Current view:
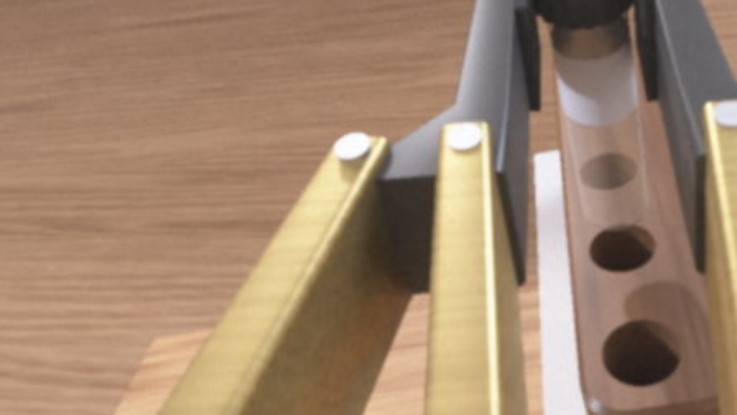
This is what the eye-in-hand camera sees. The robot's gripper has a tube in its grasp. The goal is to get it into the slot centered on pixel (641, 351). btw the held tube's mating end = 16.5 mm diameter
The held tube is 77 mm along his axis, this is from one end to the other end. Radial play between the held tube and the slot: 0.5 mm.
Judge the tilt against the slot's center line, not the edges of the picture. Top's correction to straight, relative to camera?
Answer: 13° away from the camera.
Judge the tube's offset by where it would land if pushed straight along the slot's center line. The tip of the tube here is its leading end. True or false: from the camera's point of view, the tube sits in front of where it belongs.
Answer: False
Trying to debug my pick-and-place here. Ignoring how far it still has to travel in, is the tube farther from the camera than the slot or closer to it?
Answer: Farther
